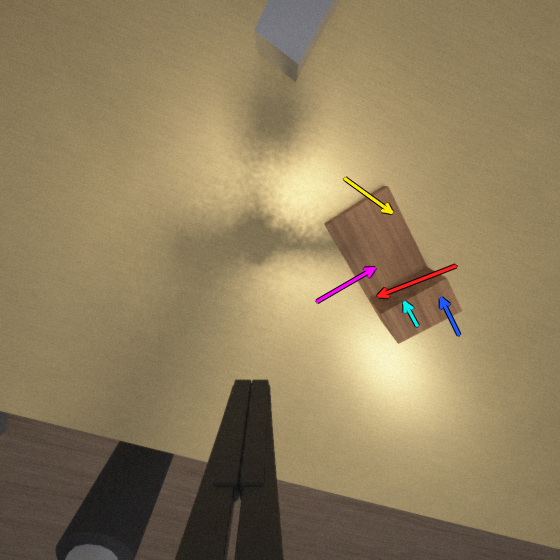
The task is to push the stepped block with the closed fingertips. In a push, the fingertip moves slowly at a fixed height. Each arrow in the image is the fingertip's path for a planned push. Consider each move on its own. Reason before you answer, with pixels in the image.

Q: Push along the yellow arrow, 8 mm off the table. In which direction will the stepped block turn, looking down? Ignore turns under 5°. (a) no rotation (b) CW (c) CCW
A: Center of mass: (396, 279)
Path: (345, 178) to (391, 212)
Looking along the push, its line passes 38 mm left of the center of mass.
Pushing on the left turns it clockwise.
Answer: b

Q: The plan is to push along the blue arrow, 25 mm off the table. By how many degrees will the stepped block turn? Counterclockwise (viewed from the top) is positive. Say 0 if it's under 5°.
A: Center of mass: (396, 279)
Path: (458, 334) to (441, 298)
Looking along the push, its line passes 20 mm right of the center of mass.
Pushing on the right turns it counterclockwise.
Answer: 7
